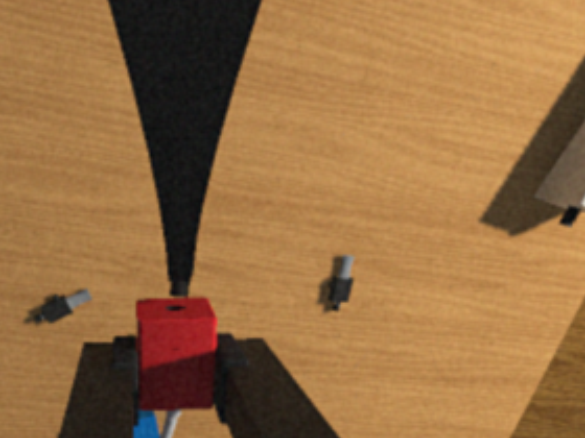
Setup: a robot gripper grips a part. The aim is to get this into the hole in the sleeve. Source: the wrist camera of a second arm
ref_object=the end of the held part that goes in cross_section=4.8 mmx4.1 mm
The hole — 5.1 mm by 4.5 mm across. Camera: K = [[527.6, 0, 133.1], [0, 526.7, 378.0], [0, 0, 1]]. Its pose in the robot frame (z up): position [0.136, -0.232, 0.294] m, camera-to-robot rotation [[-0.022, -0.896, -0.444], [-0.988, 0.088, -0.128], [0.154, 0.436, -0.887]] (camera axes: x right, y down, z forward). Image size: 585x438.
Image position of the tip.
[177, 295]
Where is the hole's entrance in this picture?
[174, 308]
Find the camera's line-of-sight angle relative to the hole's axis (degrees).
72°
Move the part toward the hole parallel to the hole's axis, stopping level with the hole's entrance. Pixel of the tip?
[177, 305]
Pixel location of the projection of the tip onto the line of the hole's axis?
[174, 298]
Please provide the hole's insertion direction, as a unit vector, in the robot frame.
[-1.00, 0.00, 0.02]
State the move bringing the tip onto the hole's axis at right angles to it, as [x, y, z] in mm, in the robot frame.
[0.0, 1.2, 1.9]
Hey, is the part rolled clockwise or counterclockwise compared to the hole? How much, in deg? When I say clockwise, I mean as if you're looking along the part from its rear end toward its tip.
Can't tell exactly from this view: probably between 22° clockwise and 30° counterclockwise. A closer look or another angle would help.
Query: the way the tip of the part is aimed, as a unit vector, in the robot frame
[-0.99, 0.11, 0.07]
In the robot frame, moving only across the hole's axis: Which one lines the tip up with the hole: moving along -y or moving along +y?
+y
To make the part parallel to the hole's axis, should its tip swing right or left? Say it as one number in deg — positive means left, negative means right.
-5
